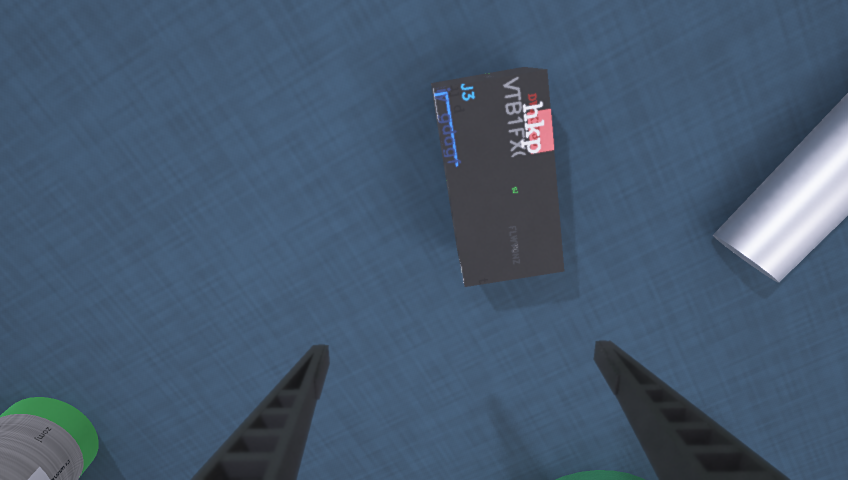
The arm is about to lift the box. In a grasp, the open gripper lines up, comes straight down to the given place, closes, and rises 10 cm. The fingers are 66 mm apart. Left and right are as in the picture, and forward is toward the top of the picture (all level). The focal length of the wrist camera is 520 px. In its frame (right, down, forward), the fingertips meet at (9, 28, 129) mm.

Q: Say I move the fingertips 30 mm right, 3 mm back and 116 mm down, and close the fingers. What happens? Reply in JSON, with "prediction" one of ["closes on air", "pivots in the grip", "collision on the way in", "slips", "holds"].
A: {"prediction": "holds"}

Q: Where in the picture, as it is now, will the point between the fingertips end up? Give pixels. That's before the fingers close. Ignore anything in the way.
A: (505, 221)

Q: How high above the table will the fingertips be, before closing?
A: 24 mm

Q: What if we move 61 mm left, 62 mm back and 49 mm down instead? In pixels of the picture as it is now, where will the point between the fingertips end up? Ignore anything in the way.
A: (284, 426)

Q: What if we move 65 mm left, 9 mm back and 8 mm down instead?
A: (218, 365)
